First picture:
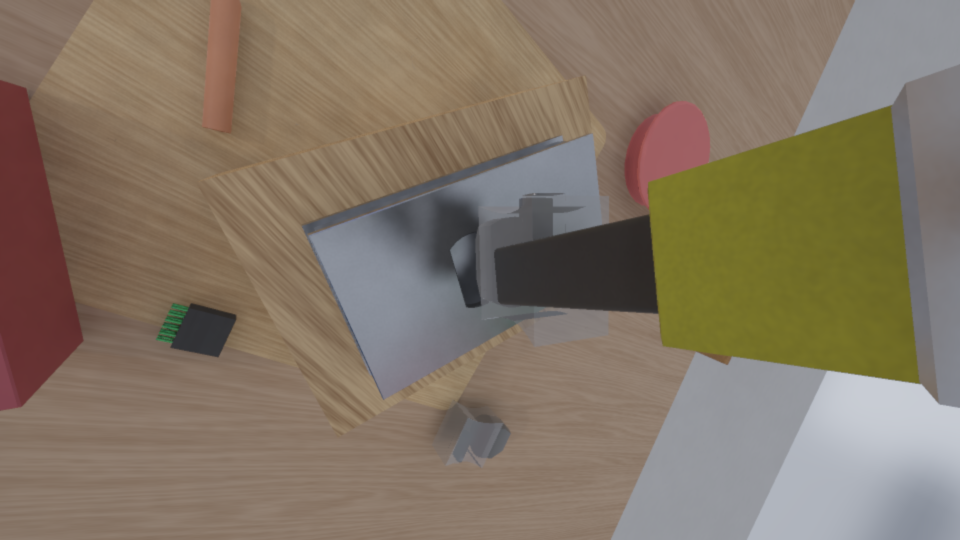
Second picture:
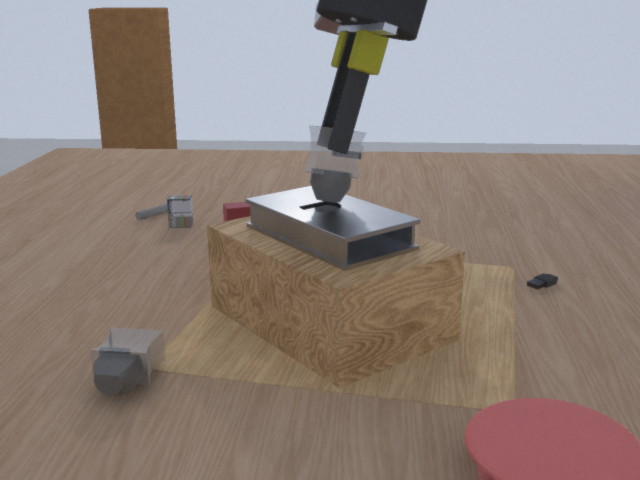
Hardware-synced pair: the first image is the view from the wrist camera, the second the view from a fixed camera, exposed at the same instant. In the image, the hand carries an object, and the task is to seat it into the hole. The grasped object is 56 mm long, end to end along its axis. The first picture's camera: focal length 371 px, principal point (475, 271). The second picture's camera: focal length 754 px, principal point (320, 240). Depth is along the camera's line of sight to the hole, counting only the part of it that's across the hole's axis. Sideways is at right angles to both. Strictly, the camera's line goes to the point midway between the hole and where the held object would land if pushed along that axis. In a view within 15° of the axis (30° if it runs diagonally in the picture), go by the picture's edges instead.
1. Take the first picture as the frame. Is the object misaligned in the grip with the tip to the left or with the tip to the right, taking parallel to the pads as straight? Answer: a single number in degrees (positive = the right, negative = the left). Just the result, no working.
+4
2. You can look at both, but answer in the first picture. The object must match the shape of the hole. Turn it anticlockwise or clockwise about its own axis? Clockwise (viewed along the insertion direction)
anticlockwise
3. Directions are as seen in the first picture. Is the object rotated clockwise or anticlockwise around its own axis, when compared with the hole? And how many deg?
clockwise, 19°
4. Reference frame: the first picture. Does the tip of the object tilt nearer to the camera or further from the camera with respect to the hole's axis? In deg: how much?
further, 12°
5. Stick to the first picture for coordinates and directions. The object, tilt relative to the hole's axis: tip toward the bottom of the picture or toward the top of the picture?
down
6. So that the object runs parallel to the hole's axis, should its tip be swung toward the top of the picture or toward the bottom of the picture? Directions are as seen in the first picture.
up
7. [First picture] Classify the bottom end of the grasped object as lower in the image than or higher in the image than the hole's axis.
higher
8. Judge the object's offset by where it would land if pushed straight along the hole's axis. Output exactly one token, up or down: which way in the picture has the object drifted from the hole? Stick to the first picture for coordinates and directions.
up
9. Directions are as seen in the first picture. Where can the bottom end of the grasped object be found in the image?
(488, 259)
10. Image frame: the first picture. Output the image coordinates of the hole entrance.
(478, 270)
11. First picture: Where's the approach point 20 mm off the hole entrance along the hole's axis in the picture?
(504, 283)
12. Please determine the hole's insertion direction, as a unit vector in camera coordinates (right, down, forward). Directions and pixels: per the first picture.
[-0.49, -0.25, 0.83]
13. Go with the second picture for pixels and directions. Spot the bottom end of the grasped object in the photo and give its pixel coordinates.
(328, 200)
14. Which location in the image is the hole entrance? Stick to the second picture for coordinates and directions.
(320, 206)
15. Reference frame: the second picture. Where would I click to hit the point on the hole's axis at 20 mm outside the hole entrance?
(320, 181)
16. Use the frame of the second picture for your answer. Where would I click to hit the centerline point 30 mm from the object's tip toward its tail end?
(333, 162)
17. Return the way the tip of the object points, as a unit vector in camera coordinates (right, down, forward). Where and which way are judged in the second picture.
[-0.13, 0.98, 0.14]
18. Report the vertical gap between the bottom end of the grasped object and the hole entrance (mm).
4.4 mm
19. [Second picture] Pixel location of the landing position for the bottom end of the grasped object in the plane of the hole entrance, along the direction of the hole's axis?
(328, 206)
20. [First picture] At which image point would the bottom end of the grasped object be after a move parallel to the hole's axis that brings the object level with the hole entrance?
(482, 256)
